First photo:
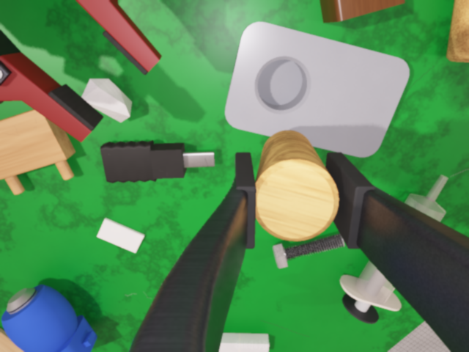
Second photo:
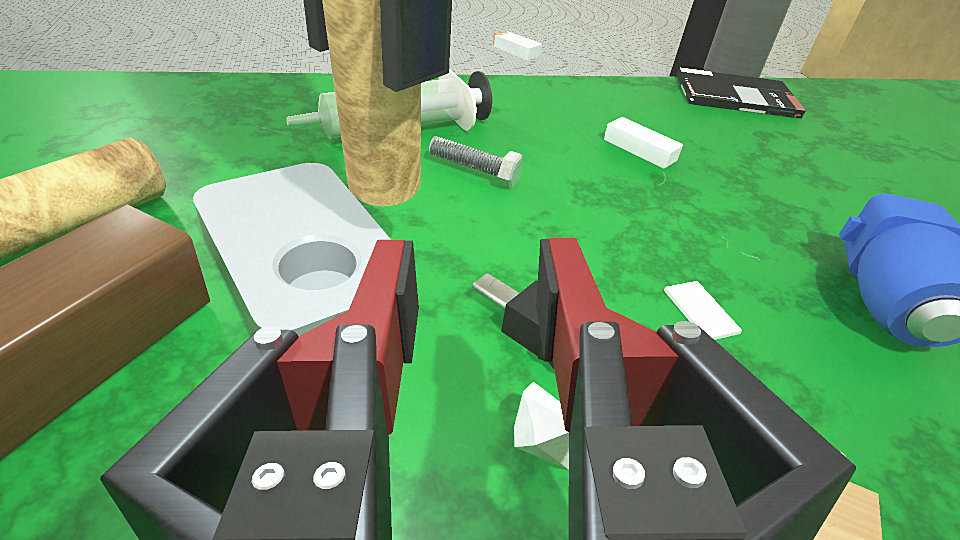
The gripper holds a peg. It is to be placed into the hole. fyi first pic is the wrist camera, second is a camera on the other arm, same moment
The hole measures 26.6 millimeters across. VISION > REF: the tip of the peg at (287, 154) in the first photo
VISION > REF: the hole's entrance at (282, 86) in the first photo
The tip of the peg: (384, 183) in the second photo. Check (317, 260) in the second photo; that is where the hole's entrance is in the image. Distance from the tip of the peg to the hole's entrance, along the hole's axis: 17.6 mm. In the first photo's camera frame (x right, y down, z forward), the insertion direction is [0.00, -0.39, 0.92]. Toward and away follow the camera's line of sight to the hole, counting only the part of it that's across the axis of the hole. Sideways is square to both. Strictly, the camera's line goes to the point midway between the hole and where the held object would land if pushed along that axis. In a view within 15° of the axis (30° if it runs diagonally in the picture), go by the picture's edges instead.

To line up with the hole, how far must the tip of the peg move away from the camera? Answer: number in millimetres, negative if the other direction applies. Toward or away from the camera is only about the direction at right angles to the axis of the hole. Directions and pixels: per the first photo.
-28.5
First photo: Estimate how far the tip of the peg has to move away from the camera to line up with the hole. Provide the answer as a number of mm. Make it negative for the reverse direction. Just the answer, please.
-28.5
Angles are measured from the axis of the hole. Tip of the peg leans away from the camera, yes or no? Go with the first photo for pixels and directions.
Yes
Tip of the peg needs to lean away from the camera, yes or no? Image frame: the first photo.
No
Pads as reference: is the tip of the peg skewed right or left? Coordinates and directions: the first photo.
right
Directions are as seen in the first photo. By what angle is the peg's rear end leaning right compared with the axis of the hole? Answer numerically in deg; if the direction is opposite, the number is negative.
-1
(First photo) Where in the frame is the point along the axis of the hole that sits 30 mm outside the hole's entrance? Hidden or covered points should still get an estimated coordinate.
(291, 96)
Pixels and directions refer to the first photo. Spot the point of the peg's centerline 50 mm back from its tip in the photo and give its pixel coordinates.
(291, 178)
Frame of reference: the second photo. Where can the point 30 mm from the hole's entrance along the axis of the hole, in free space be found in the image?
(308, 188)
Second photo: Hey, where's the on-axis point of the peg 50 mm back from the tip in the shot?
(376, 59)
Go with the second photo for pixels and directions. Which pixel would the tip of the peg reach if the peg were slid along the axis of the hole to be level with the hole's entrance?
(385, 222)
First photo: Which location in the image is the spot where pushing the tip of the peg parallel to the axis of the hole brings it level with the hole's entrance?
(282, 144)
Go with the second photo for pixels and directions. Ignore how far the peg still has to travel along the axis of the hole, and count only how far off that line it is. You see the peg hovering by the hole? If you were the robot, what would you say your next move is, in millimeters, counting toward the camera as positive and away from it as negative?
+20.5 mm
